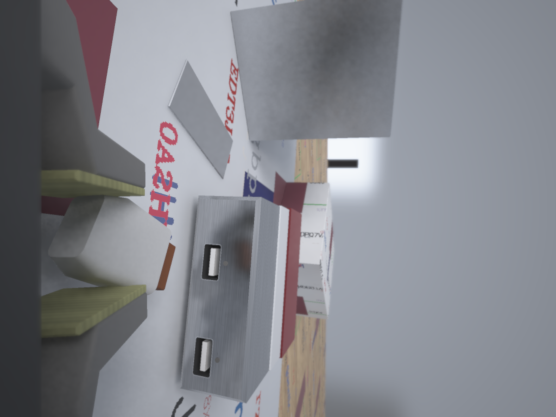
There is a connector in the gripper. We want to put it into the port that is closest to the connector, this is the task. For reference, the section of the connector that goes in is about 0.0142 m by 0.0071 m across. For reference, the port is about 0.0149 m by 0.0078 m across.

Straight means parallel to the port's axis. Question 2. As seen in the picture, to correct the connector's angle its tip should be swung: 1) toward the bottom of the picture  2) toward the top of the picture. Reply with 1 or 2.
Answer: 2

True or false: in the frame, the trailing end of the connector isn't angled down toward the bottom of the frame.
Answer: True

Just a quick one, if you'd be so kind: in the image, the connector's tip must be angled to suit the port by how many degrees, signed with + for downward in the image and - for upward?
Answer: -21.1°

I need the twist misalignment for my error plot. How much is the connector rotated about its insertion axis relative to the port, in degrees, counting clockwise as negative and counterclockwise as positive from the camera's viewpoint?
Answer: 4.5°
